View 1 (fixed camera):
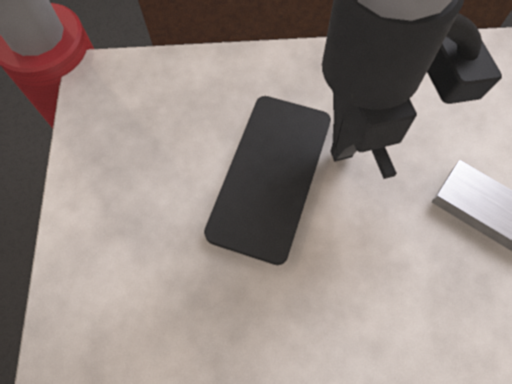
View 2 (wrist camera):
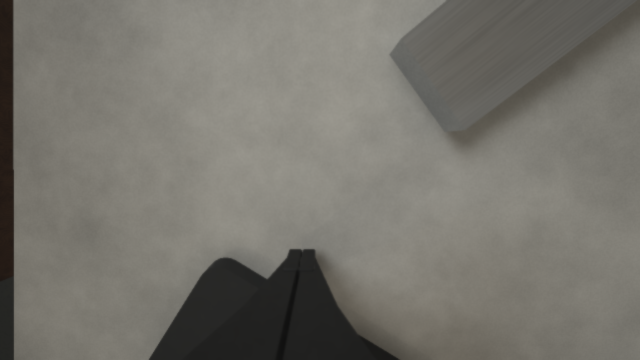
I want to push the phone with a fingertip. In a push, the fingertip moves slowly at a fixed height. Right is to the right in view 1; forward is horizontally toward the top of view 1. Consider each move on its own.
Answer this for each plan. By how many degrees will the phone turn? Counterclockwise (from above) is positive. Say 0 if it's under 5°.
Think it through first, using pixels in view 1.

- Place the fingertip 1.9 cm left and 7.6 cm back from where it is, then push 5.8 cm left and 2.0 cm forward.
Center of mass: (270, 174)
Path: (325, 235) to (255, 213)
Looking along the push, its line passes 3.9 cm left of the center of mass.
Pushing on the left turns it clockwise.
Answer: -27

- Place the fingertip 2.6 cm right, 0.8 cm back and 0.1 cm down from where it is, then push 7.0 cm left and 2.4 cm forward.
Center of mass: (270, 174)
Path: (371, 162) to (291, 139)
Looking along the push, its line passes 4.0 cm right of the center of mass.
Pushing on the right turns it counterclockwise.
Answer: 22

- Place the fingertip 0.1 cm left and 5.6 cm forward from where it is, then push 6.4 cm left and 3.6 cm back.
Center of mass: (270, 174)
Path: (335, 102) to (268, 135)
Looking along the push, its line passes 3.5 cm right of the center of mass.
Pushing on the right turns it counterclockwise.
Answer: 19

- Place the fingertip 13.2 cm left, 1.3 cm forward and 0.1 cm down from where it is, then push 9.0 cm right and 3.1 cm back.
Center of mass: (270, 174)
Path: (195, 142) to (295, 172)
Looking along the push, its line passes 0.9 cm left of the center of mass.
Pushing on the left turns it clockwise.
Answer: -29

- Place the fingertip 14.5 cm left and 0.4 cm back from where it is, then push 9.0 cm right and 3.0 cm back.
Center of mass: (270, 174)
Path: (180, 158) to (280, 188)
Looking along the push, its line passes 1.1 cm right of the center of mass.
Pushing on the right turns it counterclockwise.
Answer: 29
